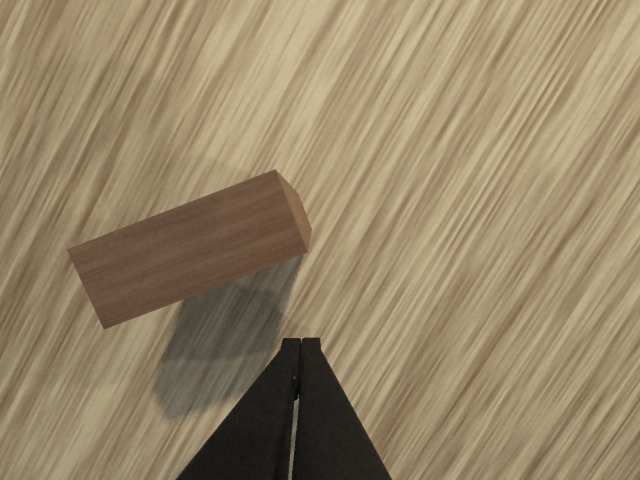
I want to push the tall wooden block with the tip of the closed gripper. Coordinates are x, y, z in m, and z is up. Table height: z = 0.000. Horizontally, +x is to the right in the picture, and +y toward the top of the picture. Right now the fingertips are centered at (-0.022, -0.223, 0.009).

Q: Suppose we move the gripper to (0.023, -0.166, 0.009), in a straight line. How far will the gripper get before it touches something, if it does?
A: All the way
